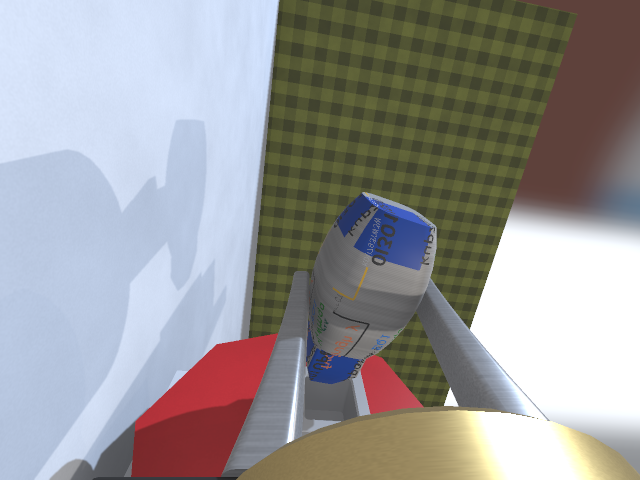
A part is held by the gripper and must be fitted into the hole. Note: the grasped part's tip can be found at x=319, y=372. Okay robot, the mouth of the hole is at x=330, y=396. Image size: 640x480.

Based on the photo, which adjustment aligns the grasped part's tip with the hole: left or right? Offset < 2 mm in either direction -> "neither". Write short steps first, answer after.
Tip at x=319, y=372, hole at x=330, y=396
Gap along the axis ≈ 8.5 mm
Pushed straight in, it lands at x=317, y=386
Its miss has a component of 14.8 px left
Scale that way ≈ 2.11 px/mm
Offset = 14.8 / 2.11 = 7.0 mm
Answer: right
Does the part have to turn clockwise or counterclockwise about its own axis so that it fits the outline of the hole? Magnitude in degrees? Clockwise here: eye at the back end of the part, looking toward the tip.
clockwise, 4 deg
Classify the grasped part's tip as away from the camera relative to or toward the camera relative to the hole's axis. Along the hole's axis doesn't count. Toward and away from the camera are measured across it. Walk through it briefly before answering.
Tip at x=319, y=372, hole at x=330, y=396
Gap along the axis ≈ 8.5 mm
Pushed straight in, it lands at x=317, y=386
Its miss has a component of 6.4 px away from the camera
Scale that way ≈ 1.69 px/mm
Offset = 6.4 / 1.69 = 3.8 mm
Answer: away
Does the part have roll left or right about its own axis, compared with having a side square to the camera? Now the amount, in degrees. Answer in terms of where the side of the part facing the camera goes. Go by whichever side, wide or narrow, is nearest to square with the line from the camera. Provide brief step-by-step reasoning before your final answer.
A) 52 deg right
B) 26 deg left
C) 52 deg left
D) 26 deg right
Across its tip, its midline runs from x=308, y=370 to x=330, y=374
Square to the camera, that would run from x=309, y=366 to x=330, y=378
So it's rolled about 26° right
Answer: D
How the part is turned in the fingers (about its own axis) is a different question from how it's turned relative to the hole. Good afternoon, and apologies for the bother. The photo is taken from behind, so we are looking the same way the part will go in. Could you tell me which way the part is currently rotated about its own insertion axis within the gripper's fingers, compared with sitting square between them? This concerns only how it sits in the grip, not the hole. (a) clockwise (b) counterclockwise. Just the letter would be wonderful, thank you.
b
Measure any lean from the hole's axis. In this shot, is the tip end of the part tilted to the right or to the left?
It's tilted to the left.
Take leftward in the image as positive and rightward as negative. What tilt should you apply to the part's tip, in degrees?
-11°
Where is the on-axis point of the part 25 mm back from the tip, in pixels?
x=339, y=332
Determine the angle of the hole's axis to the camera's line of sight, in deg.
43 deg
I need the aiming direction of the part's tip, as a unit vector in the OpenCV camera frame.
[-0.35, 0.88, 0.34]
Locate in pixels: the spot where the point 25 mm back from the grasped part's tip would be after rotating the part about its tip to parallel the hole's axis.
x=328, y=329
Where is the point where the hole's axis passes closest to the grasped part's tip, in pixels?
x=333, y=382
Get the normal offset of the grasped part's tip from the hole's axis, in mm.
8.0 mm
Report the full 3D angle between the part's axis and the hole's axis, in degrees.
12 deg
